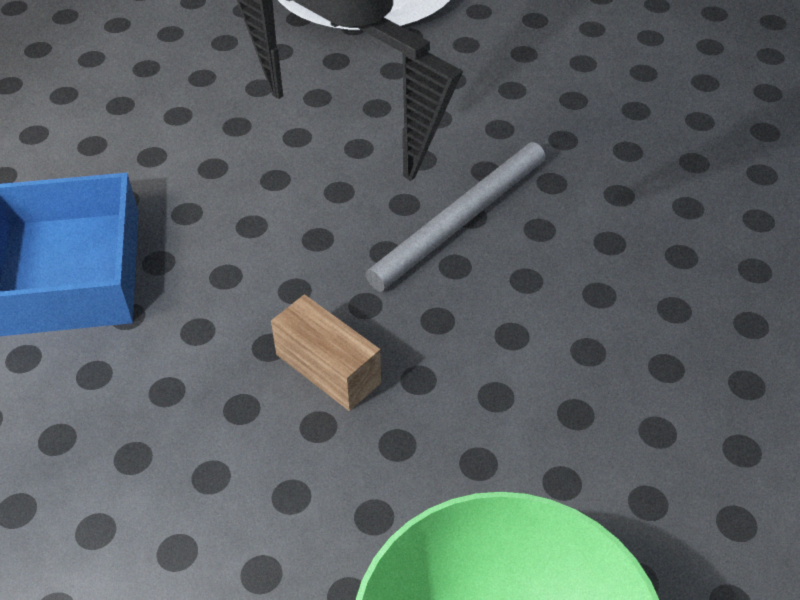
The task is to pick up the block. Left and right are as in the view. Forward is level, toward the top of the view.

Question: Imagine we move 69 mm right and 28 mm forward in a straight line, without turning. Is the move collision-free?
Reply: Yes.
